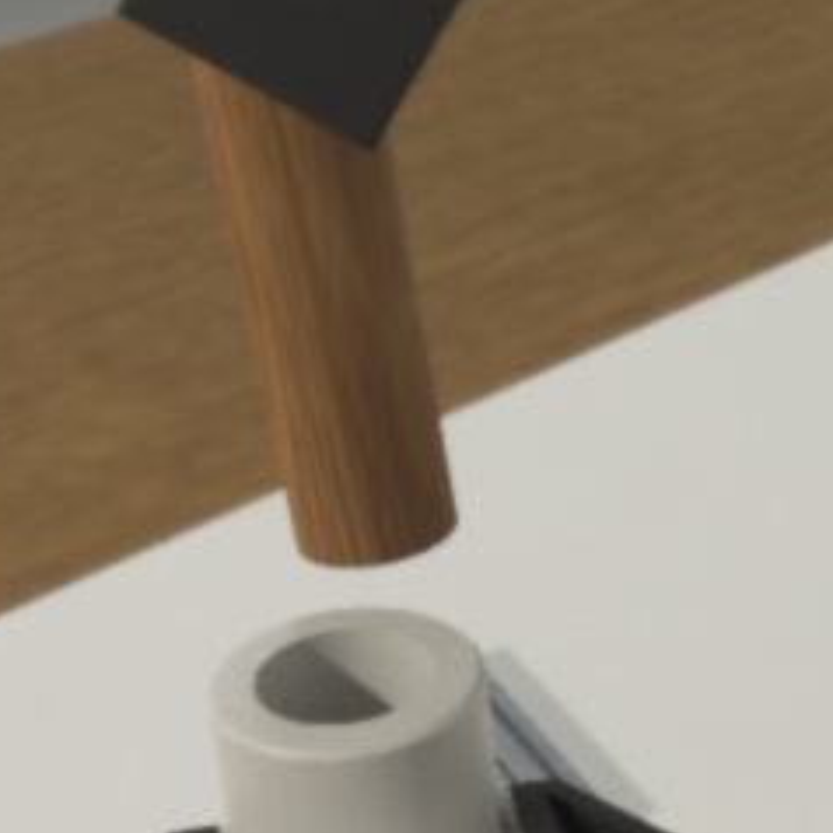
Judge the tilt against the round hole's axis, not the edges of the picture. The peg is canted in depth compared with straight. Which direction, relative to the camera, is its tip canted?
Toward the camera
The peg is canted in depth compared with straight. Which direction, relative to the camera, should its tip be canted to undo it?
Away from the camera
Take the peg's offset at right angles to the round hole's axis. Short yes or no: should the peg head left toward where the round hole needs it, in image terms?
Yes
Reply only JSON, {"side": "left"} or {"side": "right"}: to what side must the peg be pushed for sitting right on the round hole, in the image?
{"side": "left"}
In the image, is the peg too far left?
No
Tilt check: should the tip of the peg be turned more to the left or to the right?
left
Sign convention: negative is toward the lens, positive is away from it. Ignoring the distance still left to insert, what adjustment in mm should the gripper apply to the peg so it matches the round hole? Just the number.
-14.0
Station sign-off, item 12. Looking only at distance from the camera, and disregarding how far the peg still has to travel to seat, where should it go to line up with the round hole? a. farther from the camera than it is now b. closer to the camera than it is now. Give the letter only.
b
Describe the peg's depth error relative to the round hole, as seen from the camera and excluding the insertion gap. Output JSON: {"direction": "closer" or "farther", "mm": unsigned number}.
{"direction": "farther", "mm": 14.0}
